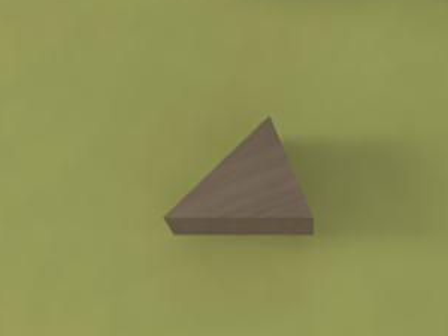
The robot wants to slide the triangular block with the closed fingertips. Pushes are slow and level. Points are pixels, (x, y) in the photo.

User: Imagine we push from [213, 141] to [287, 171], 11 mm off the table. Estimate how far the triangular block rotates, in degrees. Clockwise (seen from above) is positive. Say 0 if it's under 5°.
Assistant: 46

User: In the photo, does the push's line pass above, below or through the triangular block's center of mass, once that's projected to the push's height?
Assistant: Above it

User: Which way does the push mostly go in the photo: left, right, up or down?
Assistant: right
